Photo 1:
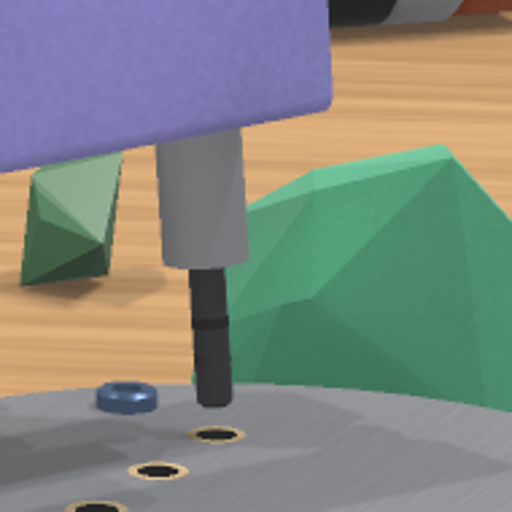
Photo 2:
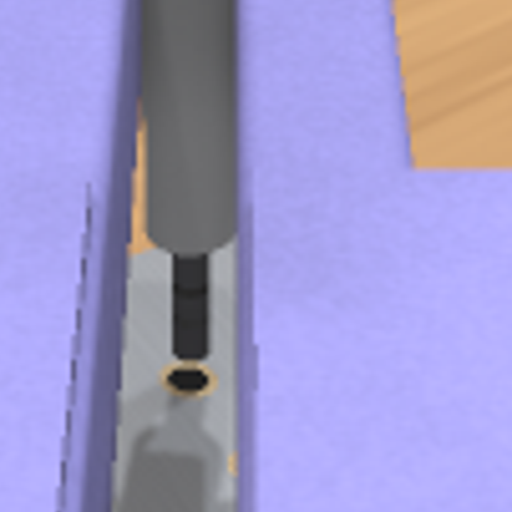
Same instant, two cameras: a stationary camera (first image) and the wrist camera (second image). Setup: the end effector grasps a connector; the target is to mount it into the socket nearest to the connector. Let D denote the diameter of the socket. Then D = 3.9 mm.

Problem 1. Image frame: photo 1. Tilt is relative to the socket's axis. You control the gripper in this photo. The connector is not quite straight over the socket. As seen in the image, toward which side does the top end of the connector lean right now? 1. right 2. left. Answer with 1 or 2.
2

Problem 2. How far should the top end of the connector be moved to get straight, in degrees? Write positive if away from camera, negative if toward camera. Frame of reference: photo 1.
-3°
